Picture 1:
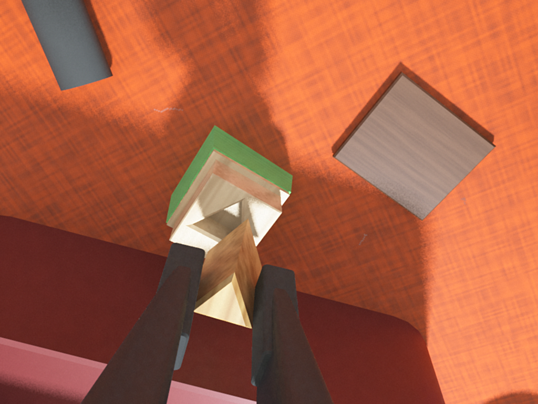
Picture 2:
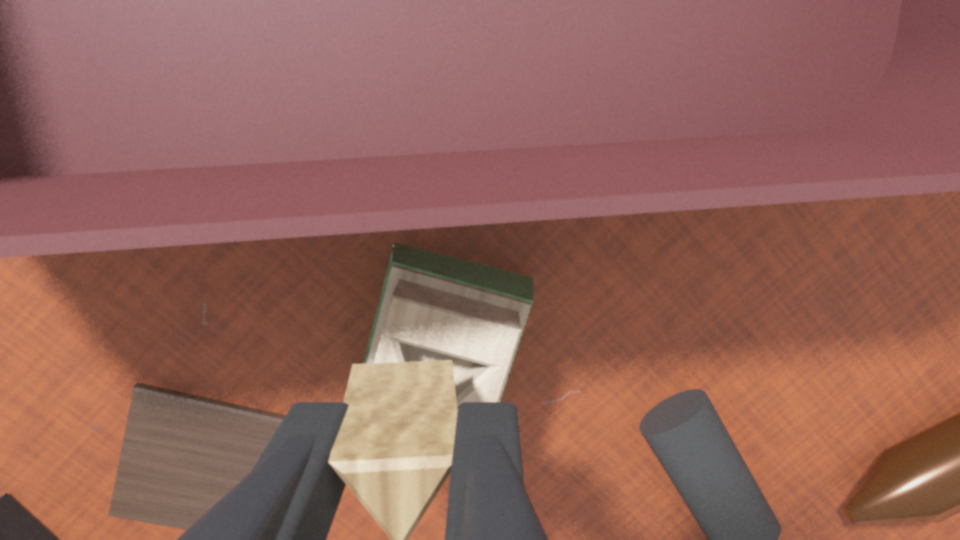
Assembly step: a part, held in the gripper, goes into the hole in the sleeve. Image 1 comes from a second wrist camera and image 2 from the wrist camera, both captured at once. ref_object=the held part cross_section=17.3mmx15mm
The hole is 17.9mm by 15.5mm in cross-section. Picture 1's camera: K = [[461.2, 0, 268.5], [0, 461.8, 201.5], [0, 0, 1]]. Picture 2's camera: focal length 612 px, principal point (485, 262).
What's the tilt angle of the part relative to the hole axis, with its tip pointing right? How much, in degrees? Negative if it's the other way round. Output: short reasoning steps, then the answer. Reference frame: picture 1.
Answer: Tip at (239, 244)
30 mm back along its center line: (223, 304)
If it were straight, that would be at (234, 310)
The difference has a component of 10.9 px left
At about 4.01 px/mm, that's 10.9 / 4.01 = 2.7 mm
Its back end leans asin(2.7 / 30) = 5° that way, so its tip points right
Final answer: +5

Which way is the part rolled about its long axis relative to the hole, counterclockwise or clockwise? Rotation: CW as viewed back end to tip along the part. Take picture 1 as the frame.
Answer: Counterclockwise

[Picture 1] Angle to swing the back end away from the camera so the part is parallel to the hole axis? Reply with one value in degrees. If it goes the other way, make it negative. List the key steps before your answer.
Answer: If it were straight, the part would be seen about 34° from end-on
It's seen about 31° from end-on
Its back end leans 34 - 31 = 3° towards the camera, so its tip points away from the camera
Final answer: +3

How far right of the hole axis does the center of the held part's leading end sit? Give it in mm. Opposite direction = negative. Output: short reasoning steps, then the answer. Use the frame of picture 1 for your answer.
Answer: Tip at (239, 244), hole at (224, 227)
Gap along the axis ≈ 4.9 mm
Pushed straight in, it lands at (240, 235)
Its miss has a component of 16.7 px right
Scale that way ≈ 3.18 px/mm
Offset = 16.7 / 3.18 = 5.3 mm
Final answer: +5.3

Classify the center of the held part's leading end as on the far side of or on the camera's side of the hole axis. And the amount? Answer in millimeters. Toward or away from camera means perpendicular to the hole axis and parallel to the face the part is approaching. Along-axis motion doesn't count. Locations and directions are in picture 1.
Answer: 2.5 mm to the far side

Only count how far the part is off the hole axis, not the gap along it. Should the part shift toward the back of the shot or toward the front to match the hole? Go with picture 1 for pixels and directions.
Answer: Toward the front
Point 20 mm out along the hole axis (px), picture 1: (219, 265)
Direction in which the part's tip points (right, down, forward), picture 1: [0.07, -0.42, 0.90]
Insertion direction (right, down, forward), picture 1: [-0.01, -0.48, 0.88]
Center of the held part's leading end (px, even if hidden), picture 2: (403, 384)
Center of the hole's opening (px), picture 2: (437, 380)
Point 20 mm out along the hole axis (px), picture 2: (427, 437)
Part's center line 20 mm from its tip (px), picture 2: (400, 448)
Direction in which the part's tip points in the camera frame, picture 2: [-0.10, -0.29, 0.95]
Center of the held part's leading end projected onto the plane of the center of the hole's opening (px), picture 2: (407, 372)

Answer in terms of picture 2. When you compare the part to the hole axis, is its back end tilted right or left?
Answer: Right

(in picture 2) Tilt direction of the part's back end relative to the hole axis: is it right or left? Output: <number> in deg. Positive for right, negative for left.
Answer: +6
